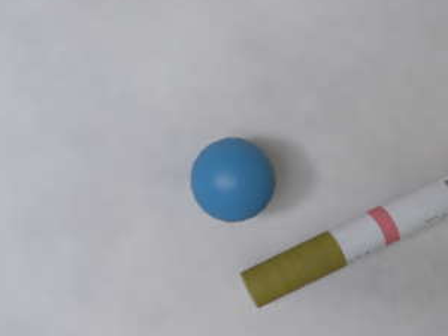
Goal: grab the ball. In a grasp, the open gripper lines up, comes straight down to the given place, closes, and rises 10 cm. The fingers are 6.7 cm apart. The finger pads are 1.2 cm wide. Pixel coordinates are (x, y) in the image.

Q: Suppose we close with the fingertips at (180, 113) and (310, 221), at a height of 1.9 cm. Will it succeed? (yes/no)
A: yes
